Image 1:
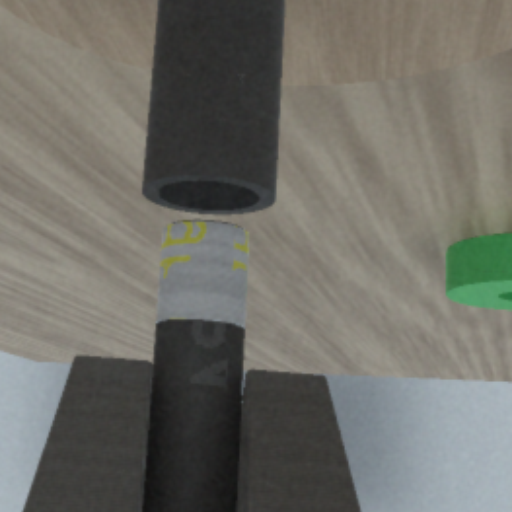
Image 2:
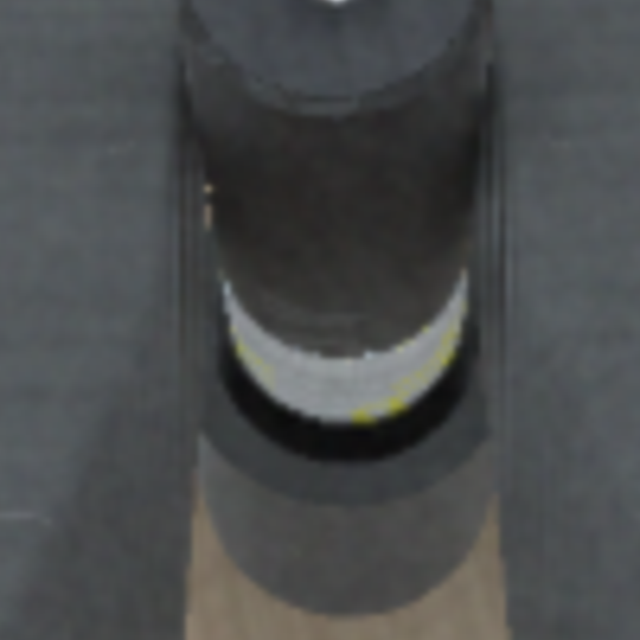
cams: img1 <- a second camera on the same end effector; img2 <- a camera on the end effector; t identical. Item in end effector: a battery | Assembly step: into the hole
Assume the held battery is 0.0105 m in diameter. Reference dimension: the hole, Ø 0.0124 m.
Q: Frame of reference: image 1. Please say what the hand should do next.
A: It's lined up and straight, so slide it straight in.
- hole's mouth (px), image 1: (208, 196)
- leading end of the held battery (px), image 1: (206, 230)
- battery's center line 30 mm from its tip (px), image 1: (190, 487)
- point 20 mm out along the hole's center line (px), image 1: (197, 360)
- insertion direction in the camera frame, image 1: [0.09, -0.96, 0.25]
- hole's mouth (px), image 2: (346, 331)
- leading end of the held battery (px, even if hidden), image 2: (346, 307)
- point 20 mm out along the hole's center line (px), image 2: (344, 208)
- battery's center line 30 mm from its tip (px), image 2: (337, 95)
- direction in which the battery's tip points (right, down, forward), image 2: [0.03, 0.38, 0.93]
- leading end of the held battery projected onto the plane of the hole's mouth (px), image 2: (346, 330)
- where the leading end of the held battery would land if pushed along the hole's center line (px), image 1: (208, 196)
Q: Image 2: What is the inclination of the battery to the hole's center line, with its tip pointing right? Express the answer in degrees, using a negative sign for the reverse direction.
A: 0
